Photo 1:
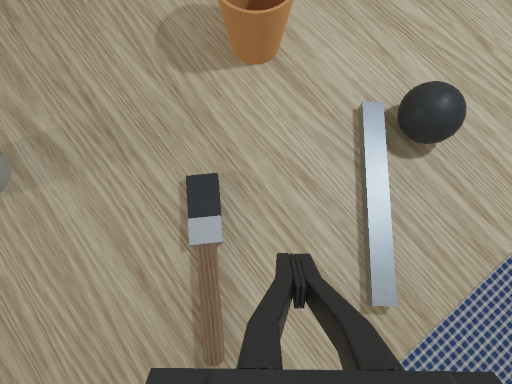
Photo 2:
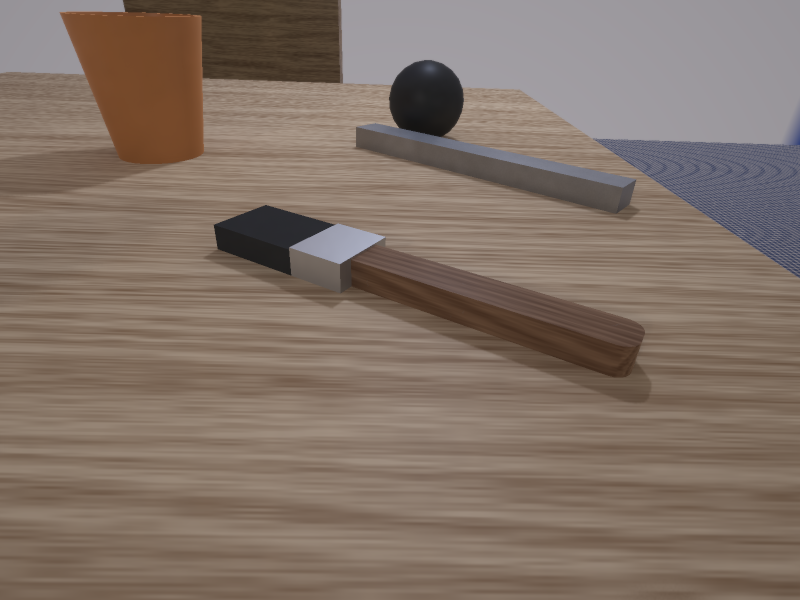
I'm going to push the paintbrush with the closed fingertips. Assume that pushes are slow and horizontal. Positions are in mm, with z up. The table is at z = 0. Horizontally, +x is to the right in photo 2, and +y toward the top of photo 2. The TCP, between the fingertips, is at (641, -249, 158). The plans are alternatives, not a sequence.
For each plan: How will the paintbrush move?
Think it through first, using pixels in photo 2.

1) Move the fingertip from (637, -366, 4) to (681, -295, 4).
Center of mass: (377, 268)
Path: (555, 408) to (617, 288)
Looking along the push, its line passes 86 mm right of the center of mass.
Pushing on the right turns it counterclockwise.
Answer: It slides, and turns counterclockwise by about 30° (seen from above).

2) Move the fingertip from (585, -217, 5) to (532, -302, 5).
Center of mass: (377, 268)
Path: (384, 211) to (241, 285)
Looking along the push, its line passes 36 mm right of the center of mass.
Pushing on the right turns it counterclockwise.
Answer: It slides, and turns counterclockwise by about 40° (seen from above).
